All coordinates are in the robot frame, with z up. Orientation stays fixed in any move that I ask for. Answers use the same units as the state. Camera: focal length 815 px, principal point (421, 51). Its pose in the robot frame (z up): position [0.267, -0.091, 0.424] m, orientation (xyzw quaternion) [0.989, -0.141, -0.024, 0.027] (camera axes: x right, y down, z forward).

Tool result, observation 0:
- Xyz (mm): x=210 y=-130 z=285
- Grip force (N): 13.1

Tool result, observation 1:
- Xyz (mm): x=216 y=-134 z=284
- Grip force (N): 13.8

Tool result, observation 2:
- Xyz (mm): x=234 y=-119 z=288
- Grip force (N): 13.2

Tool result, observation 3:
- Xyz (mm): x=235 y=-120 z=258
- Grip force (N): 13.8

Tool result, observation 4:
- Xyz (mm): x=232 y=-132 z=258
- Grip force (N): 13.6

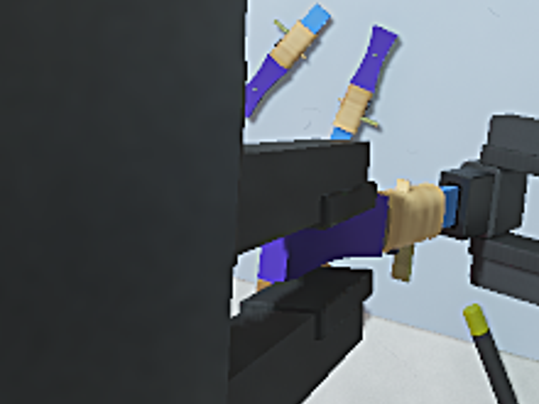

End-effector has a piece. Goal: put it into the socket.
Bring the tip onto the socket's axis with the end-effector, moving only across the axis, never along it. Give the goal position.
x=232 y=-132 z=258
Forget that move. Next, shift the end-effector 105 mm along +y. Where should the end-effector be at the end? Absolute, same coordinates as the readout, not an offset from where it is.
x=232 y=-27 z=258
